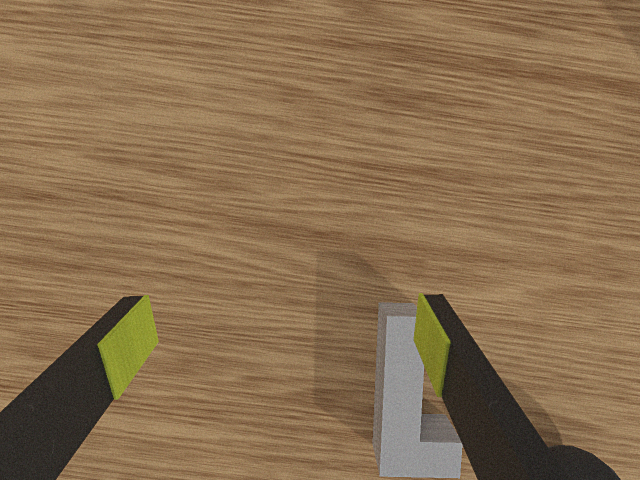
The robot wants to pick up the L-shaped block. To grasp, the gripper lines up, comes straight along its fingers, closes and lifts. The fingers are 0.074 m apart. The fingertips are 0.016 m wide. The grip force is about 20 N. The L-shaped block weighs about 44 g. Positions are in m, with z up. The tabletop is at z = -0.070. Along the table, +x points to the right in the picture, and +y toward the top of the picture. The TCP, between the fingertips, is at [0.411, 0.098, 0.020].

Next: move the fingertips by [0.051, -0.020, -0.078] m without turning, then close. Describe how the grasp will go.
It's held firmly, and lifts cleanly.

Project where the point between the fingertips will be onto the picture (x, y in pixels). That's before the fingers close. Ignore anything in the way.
[397, 305]

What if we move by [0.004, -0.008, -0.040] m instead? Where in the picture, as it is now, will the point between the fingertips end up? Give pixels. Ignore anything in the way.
[304, 303]

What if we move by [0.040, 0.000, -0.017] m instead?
[410, 300]
